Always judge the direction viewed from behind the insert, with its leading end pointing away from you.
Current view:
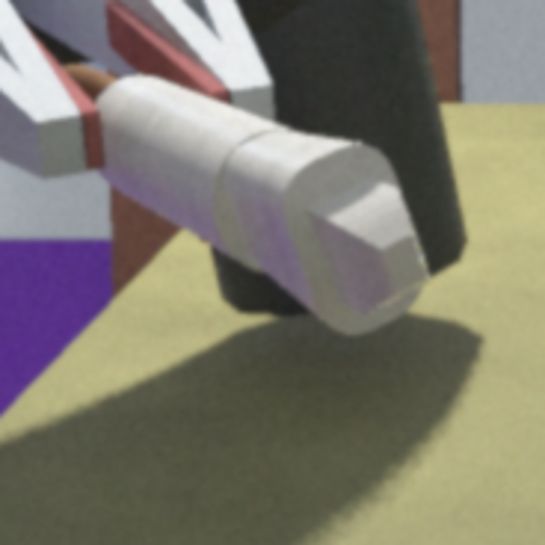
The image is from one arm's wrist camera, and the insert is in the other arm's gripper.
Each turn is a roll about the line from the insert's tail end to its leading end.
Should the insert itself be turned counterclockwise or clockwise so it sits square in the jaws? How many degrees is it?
Counterclockwise, 14 degrees
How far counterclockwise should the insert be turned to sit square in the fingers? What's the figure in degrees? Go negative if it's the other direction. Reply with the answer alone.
14
